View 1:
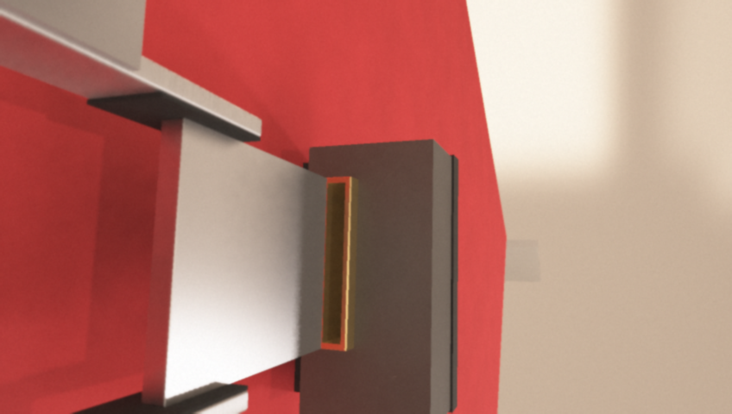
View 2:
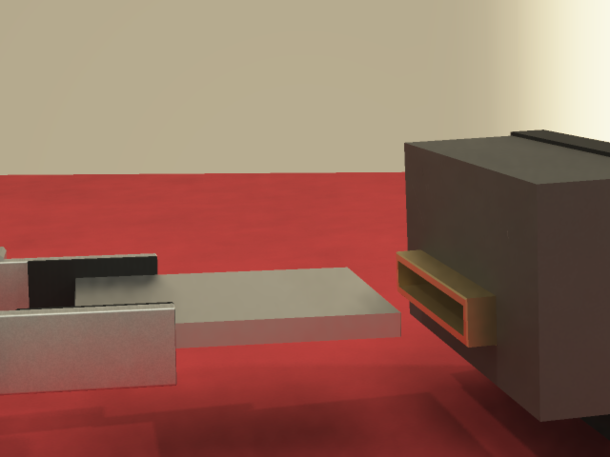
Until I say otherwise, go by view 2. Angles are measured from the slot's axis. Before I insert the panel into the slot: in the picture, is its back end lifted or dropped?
Lifted

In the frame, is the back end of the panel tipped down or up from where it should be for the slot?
up

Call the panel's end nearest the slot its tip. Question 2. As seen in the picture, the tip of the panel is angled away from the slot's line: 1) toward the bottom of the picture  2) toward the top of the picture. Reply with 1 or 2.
1
